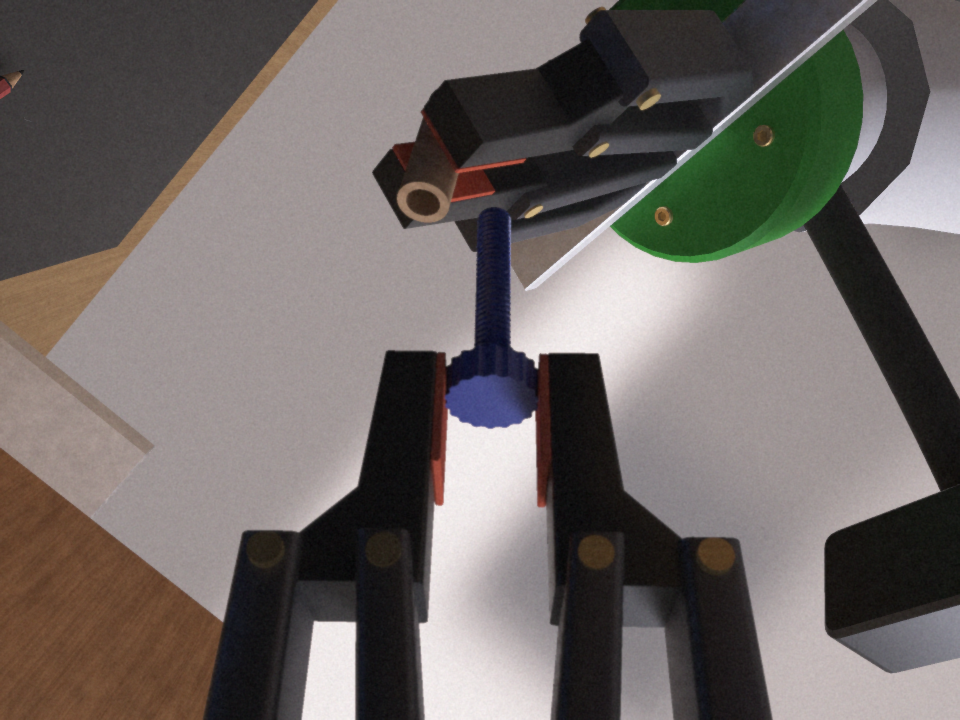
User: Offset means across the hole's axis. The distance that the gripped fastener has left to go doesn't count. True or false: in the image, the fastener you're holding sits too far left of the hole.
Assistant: False
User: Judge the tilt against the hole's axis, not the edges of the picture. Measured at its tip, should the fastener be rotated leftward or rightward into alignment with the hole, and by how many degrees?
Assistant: Rightward, 8°
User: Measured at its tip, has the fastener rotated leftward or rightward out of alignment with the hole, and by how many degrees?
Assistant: Leftward, 8°
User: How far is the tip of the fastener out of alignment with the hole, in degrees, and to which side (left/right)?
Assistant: 8 degrees, left
